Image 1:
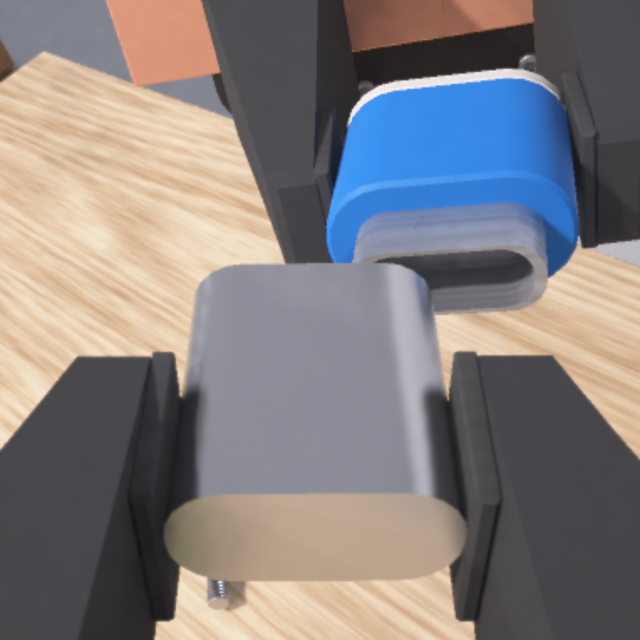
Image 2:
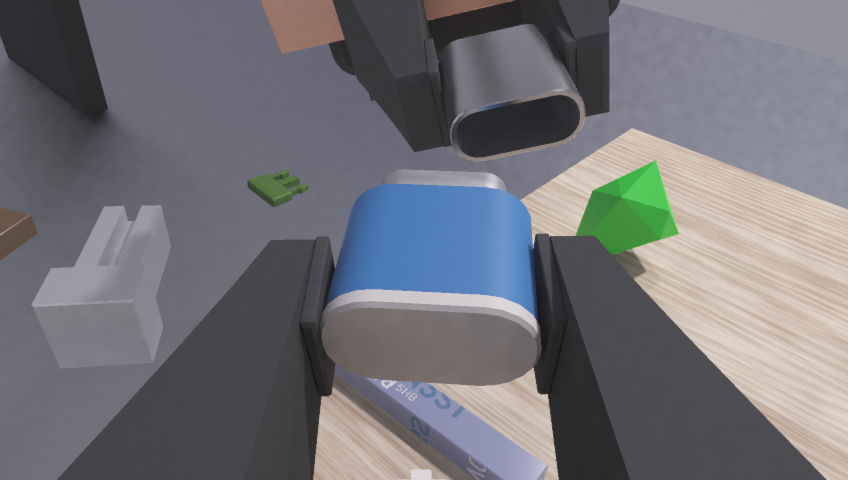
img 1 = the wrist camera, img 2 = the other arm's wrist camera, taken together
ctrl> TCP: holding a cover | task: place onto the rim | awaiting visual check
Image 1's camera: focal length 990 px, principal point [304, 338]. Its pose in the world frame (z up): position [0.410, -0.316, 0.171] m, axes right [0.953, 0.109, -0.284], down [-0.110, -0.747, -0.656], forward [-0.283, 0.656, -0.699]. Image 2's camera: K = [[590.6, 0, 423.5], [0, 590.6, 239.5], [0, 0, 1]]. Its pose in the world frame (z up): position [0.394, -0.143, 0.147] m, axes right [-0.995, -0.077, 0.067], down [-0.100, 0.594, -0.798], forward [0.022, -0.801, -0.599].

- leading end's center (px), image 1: [312, 306]
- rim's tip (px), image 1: [446, 282]
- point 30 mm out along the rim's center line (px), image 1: [435, 481]
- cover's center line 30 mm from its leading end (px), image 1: [315, 538]
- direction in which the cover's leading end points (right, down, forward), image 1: [0.00, -0.67, 0.74]
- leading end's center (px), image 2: [517, 127]
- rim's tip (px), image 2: [443, 192]
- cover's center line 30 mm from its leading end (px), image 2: [494, 57]
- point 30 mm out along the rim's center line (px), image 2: [451, 105]
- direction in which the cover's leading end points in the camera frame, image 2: [0.05, 0.66, -0.75]
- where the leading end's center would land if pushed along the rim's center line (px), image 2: [519, 163]
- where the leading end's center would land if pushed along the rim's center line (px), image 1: [326, 243]
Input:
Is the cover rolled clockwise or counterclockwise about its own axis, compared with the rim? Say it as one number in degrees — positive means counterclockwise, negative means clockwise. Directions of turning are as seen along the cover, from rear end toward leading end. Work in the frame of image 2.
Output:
-11
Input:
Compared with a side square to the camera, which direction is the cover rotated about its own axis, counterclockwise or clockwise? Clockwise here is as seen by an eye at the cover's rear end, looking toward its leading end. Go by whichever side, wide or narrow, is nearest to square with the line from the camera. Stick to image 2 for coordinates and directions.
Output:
counterclockwise
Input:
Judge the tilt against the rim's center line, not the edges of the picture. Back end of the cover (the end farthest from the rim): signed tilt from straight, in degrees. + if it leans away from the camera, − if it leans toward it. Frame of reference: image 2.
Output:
2°
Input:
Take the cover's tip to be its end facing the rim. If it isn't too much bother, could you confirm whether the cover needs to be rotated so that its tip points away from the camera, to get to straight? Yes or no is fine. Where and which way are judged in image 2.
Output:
Yes
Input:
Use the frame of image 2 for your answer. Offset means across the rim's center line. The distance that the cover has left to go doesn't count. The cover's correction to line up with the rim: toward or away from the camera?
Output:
Away
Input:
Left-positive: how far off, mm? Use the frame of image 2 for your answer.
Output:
-13 mm
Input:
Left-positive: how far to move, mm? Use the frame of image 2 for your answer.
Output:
13 mm
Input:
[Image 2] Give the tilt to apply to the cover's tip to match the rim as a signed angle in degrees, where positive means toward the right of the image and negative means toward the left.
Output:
-8°
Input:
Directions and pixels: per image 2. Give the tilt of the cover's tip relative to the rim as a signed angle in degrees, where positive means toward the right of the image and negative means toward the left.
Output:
+8°
